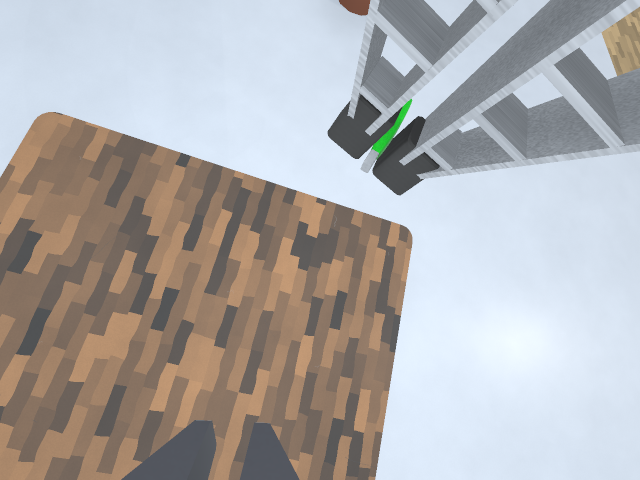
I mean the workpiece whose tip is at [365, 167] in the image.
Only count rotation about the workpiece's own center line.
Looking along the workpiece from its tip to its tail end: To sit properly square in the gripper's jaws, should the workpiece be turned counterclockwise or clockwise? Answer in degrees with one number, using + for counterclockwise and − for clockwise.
-18
